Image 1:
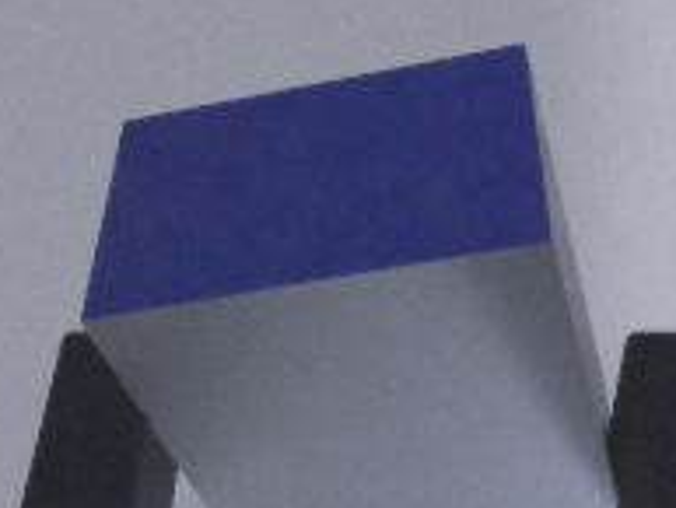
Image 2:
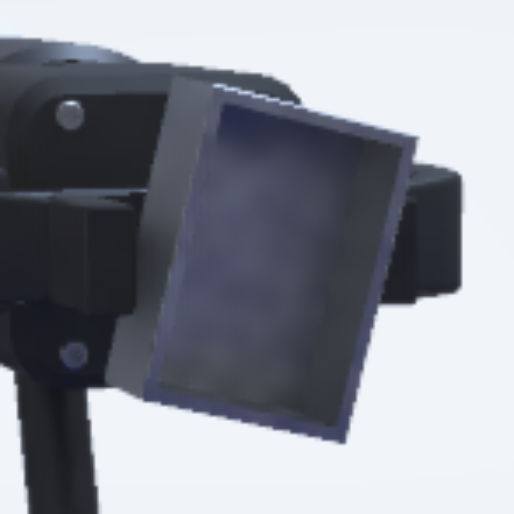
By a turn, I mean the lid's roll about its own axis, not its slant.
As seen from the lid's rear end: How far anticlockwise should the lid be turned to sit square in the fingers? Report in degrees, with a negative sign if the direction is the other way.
-14.0
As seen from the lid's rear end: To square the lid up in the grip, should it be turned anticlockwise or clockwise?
clockwise
